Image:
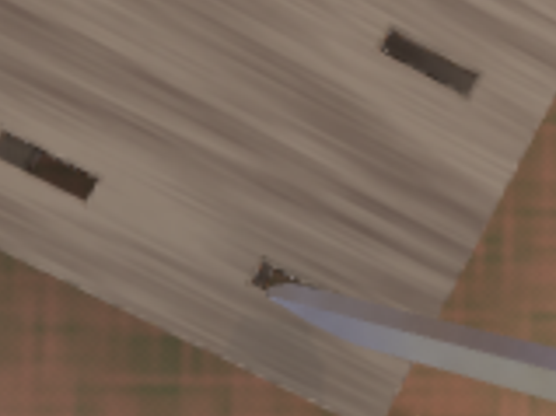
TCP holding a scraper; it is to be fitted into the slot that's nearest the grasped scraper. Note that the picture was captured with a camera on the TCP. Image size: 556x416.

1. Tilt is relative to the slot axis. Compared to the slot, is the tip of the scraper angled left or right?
Left.

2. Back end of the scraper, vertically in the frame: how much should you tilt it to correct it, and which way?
8°, up

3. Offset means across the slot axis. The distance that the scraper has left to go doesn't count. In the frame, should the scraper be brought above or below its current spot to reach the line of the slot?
Above

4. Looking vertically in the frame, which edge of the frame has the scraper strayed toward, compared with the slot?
The bottom edge

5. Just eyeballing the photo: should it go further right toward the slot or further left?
It should go further right.

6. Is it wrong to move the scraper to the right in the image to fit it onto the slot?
No

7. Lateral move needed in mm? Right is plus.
1.3 mm
